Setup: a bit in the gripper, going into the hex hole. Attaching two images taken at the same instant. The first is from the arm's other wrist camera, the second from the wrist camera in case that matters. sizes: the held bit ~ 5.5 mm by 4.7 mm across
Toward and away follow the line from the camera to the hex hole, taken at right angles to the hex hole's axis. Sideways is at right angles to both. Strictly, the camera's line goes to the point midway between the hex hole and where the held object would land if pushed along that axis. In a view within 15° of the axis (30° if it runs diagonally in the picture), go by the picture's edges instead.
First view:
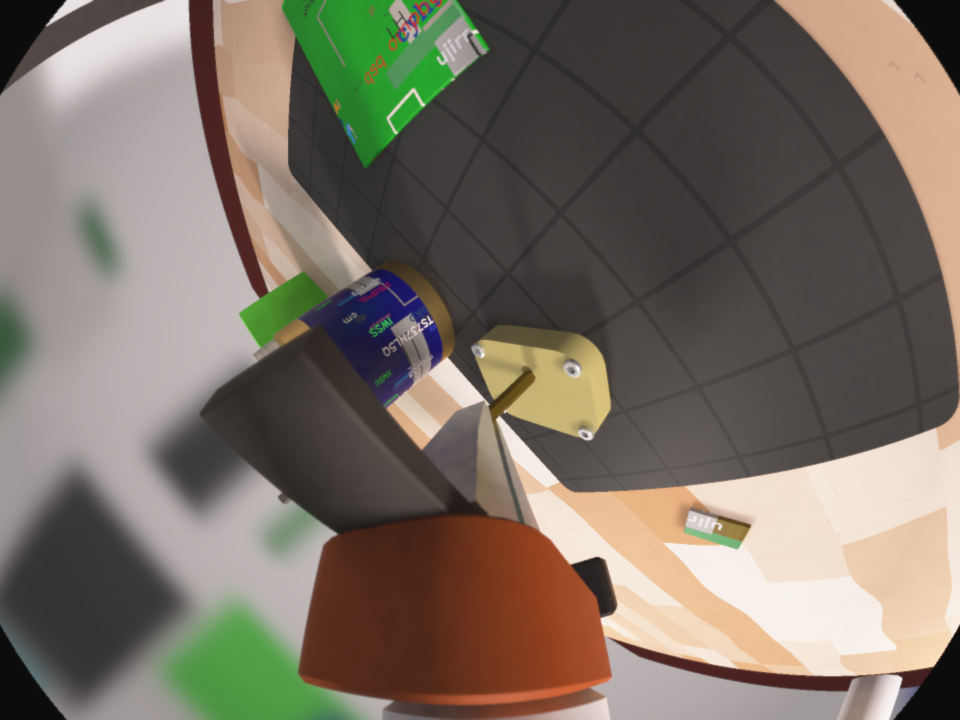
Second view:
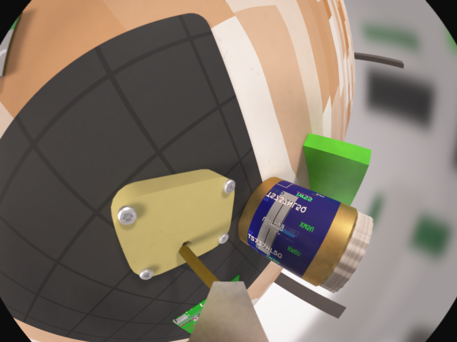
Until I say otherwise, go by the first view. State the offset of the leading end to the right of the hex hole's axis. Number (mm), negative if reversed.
2.1

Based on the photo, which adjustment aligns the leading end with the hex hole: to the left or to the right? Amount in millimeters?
2.1 mm left

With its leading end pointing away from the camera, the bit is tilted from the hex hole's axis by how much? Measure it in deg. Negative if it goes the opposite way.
2

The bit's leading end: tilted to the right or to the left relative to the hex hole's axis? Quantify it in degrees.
2 degrees right

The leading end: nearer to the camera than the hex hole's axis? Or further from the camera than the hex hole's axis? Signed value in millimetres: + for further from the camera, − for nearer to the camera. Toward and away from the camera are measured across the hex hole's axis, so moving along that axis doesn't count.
-1.7

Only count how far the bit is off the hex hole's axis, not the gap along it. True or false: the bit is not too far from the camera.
True

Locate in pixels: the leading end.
[530, 375]

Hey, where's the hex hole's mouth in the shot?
[527, 371]

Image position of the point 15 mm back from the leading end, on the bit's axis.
[506, 399]

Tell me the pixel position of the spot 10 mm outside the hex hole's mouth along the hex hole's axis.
[511, 387]

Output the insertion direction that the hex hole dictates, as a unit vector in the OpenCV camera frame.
[0.64, -0.58, 0.51]

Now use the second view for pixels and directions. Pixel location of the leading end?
[183, 249]

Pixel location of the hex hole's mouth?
[186, 245]

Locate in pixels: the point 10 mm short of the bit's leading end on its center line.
[195, 264]

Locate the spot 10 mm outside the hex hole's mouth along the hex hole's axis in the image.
[198, 258]

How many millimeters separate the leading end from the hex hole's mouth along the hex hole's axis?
1.6 mm

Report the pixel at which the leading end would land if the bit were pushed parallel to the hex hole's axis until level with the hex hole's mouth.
[181, 247]

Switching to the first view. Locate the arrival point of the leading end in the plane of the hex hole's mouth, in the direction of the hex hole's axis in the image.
[532, 373]
